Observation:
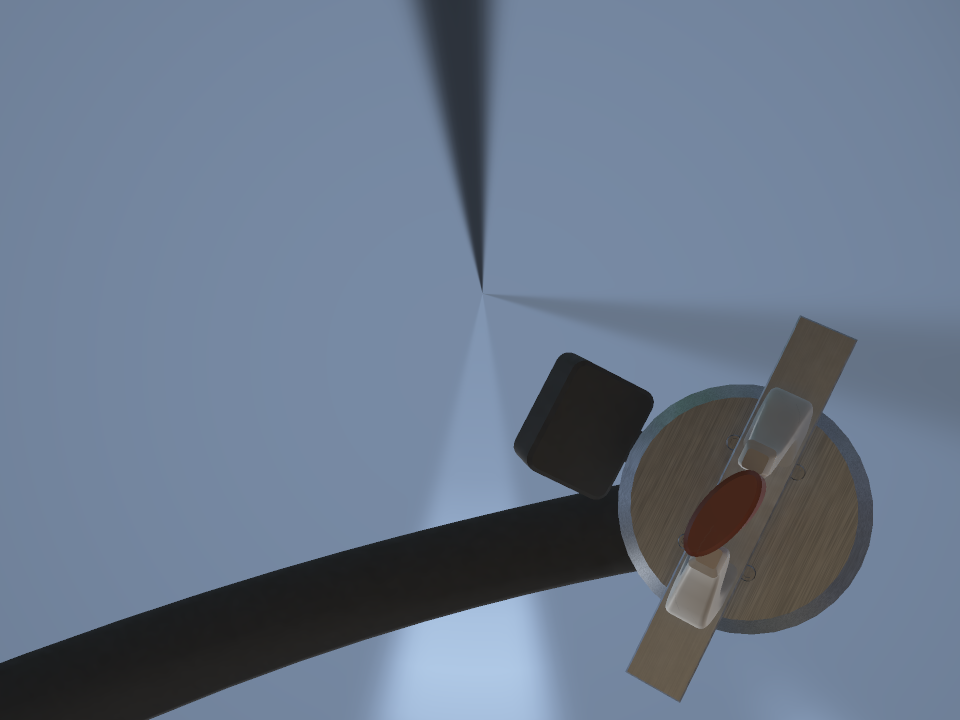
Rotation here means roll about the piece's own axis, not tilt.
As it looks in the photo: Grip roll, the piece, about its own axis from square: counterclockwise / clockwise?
Clockwise
